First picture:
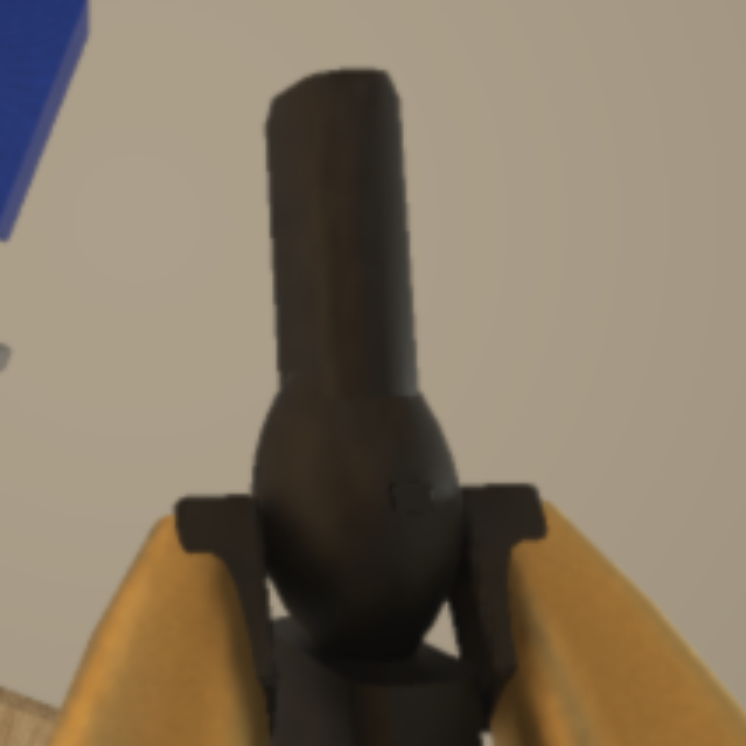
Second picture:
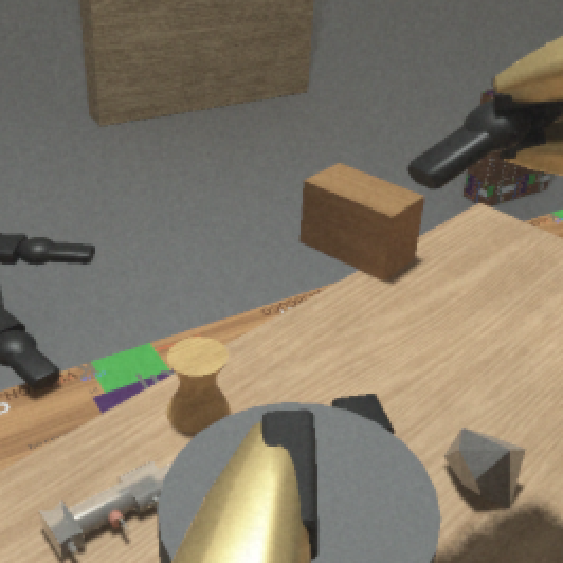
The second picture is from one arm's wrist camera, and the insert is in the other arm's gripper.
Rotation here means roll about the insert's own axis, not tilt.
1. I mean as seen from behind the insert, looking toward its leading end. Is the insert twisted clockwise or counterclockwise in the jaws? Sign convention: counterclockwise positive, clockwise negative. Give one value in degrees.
-13
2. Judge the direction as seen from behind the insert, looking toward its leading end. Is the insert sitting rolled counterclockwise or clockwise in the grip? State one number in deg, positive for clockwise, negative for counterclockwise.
+13
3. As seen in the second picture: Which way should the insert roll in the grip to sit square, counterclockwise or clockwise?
clockwise
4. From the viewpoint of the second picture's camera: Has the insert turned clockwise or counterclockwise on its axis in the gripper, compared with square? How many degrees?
counterclockwise, 13°
